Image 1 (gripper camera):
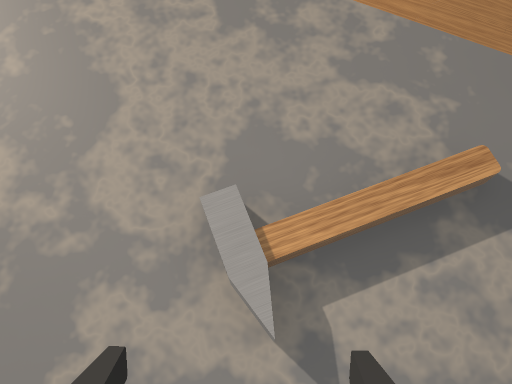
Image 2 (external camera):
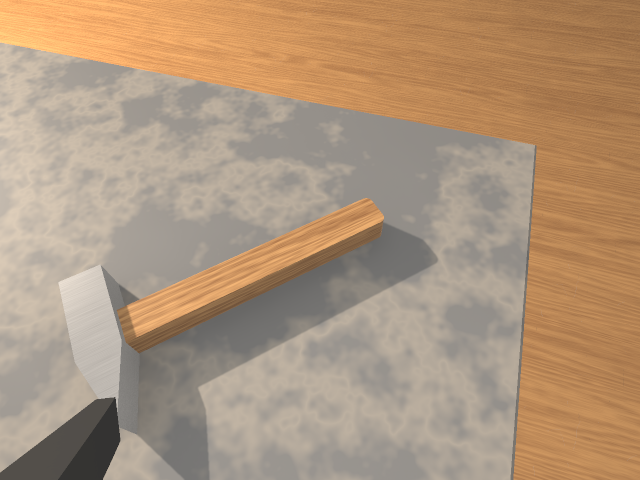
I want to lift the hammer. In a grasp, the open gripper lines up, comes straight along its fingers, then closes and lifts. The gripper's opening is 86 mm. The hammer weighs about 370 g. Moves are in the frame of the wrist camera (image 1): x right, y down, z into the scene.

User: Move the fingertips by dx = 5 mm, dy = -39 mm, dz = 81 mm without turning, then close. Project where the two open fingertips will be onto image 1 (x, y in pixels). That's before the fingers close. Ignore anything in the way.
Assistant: [178, 237] and [326, 239]

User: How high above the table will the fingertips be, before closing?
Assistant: 31 mm

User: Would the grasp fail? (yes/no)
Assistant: yes
